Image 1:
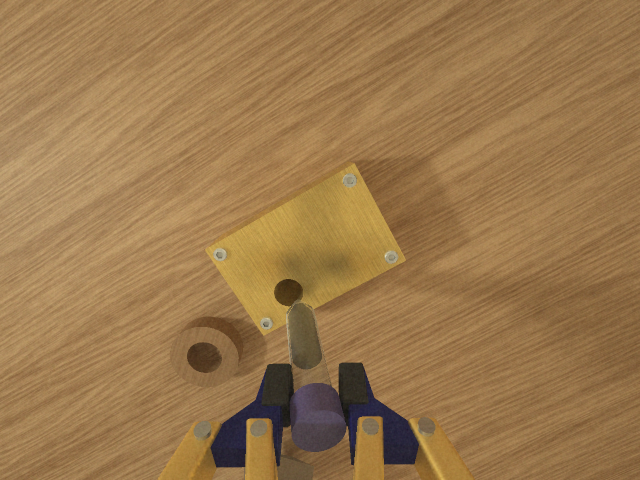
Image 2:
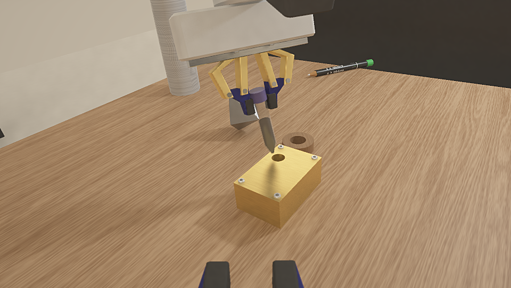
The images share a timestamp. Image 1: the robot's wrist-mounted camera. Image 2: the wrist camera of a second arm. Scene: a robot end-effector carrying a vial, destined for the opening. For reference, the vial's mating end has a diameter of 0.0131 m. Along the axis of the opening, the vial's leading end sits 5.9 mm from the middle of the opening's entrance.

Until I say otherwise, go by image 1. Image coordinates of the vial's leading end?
(298, 302)
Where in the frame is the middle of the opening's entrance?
(288, 292)
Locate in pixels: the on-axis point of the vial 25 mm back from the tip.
(303, 333)
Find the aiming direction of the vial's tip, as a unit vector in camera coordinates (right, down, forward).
[-0.14, -0.34, 0.93]
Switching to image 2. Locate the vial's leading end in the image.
(272, 153)
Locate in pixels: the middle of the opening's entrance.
(278, 157)
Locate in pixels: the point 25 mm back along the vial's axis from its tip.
(267, 132)
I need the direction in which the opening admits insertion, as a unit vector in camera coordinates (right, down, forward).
[0.08, 0.85, 0.52]
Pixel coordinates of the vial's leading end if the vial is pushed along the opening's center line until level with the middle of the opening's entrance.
(273, 157)
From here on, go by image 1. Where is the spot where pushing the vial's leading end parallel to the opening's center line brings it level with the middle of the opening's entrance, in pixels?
(299, 297)
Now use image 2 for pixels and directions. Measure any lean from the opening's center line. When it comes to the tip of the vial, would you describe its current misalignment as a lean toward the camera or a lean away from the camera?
Toward
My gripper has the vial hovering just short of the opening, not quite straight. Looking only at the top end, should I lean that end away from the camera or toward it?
Toward the camera.
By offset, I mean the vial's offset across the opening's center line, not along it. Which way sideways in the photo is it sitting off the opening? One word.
left
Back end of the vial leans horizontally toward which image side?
Left
